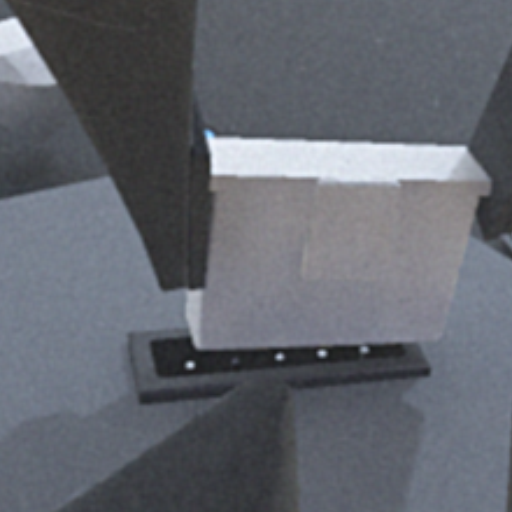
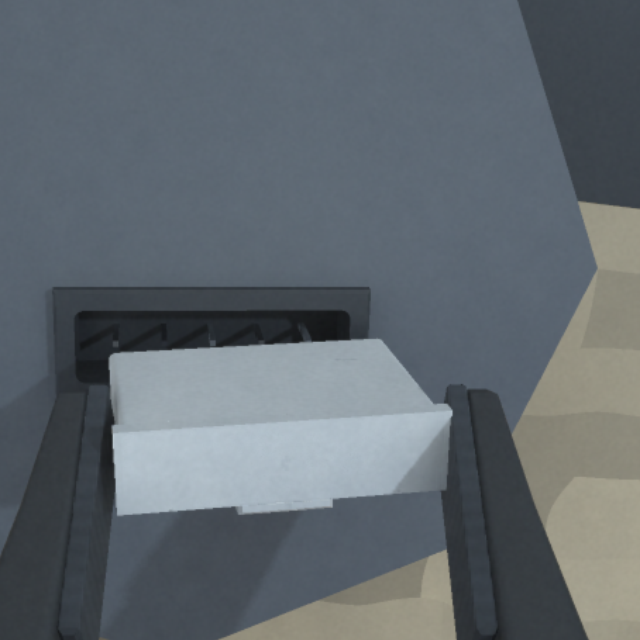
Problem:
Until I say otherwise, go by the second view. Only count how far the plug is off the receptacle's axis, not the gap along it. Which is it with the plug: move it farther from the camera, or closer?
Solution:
Move it closer to the camera, 3.4 mm.
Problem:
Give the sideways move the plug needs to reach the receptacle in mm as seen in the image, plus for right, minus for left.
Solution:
-3.3 mm
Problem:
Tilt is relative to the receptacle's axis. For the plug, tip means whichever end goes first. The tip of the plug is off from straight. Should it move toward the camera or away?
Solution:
away
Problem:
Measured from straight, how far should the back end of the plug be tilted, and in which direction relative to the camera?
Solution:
4°, toward the camera
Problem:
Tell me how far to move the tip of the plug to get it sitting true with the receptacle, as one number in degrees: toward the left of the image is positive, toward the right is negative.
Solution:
-4°
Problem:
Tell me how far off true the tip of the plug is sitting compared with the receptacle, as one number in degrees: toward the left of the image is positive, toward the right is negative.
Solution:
4°
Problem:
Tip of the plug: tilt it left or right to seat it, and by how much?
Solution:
Right by 4°
